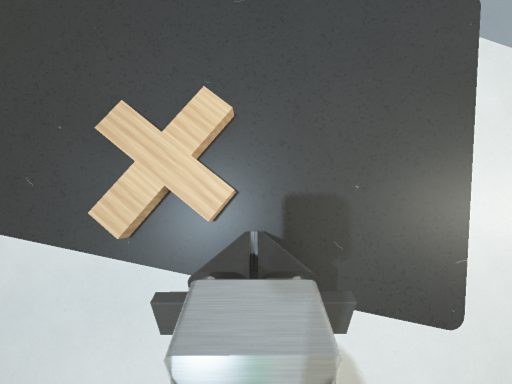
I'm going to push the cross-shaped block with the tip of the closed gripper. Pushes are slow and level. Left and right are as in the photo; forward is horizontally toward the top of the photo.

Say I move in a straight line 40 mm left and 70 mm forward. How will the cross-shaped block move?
It slides, and turns counterclockwise by about 30° (seen from above).

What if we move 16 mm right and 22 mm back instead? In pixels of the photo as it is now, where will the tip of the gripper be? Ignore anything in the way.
[277, 271]
